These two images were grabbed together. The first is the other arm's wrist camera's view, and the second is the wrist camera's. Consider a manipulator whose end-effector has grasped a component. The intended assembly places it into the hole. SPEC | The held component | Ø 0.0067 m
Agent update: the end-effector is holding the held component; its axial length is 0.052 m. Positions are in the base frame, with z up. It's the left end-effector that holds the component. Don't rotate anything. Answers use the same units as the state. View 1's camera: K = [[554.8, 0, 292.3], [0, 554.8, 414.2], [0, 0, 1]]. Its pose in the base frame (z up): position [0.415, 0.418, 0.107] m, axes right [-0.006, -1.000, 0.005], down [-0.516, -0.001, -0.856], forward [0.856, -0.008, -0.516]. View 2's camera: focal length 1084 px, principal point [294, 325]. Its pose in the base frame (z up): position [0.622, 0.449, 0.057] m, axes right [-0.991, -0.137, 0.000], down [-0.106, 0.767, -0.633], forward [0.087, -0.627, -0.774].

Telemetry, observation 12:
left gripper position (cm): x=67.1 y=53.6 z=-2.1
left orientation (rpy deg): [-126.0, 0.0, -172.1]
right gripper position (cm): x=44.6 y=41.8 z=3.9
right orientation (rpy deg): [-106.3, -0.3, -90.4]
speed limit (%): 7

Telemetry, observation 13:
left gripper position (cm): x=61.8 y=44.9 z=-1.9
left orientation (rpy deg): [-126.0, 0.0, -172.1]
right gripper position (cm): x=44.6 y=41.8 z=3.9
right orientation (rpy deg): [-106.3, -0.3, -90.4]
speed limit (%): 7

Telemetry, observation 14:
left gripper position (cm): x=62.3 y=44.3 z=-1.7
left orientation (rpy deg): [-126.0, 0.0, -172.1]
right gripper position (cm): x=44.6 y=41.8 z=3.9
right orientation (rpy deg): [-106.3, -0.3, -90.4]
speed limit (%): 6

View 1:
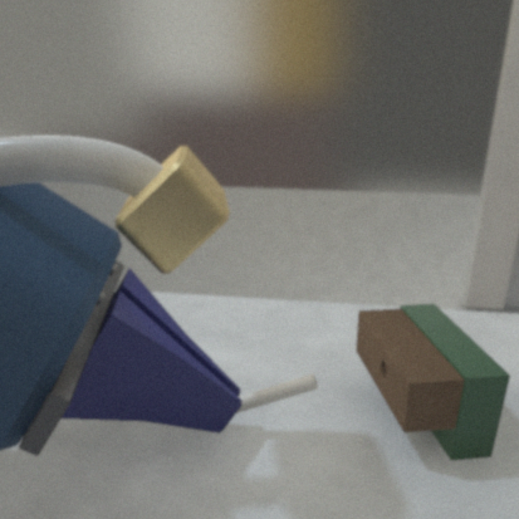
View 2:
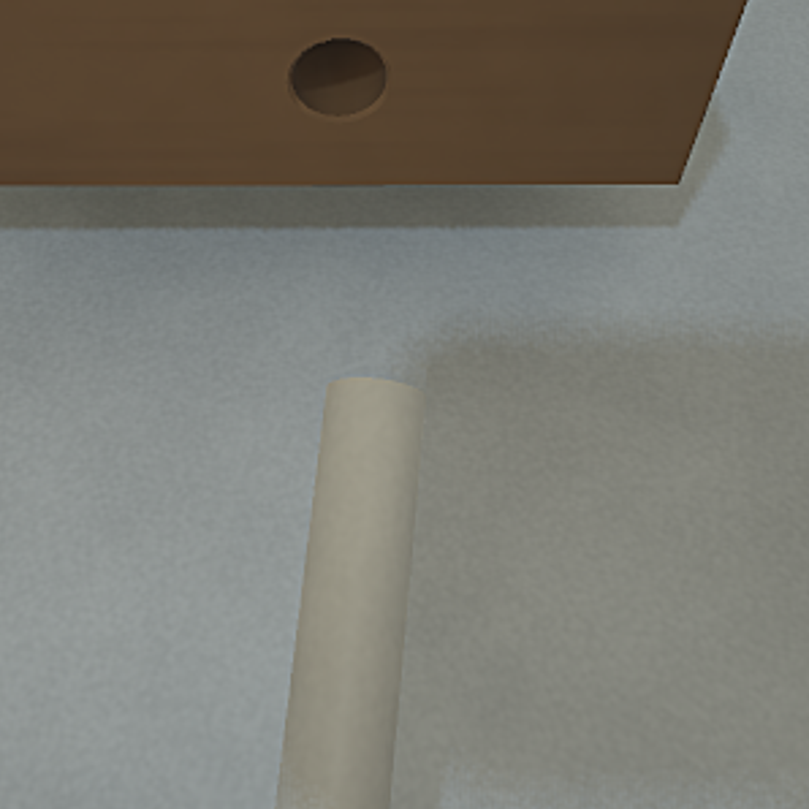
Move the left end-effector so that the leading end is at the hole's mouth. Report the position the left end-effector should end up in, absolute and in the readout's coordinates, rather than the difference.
x=62.9 y=41.4 z=-1.4
